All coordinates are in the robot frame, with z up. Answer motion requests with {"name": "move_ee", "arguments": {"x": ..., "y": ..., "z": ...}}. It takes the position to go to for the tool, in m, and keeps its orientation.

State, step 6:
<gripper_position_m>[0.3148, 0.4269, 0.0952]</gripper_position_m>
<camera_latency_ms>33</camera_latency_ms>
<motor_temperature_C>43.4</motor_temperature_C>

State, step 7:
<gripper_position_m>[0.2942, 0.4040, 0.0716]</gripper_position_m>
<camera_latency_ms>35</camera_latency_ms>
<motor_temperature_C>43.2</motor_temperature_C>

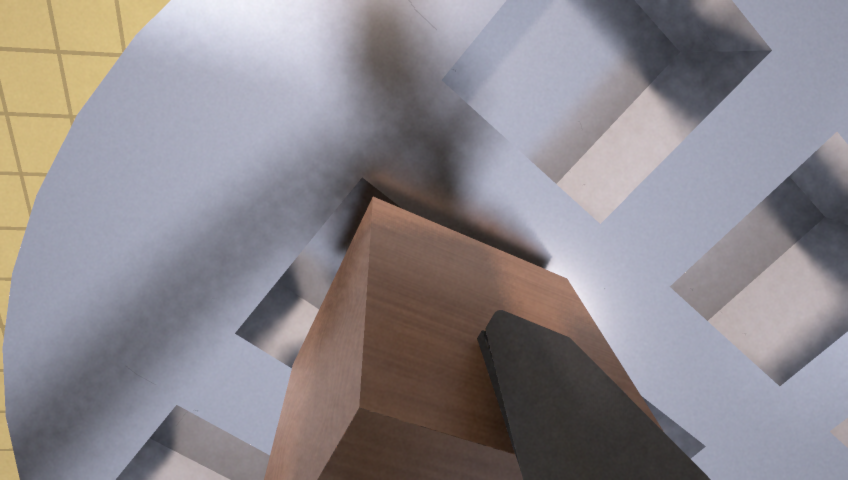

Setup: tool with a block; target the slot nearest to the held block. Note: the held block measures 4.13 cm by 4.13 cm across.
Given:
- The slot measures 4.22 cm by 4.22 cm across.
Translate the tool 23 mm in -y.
{"name": "move_ee", "arguments": {"x": 0.2942, "y": 0.3810, "z": 0.0716}}

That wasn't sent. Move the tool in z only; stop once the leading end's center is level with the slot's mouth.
{"name": "move_ee", "arguments": {"x": 0.2942, "y": 0.4040, "z": 0.0683}}

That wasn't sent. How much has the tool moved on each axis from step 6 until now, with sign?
[-0.0206, -0.0229, -0.0236]
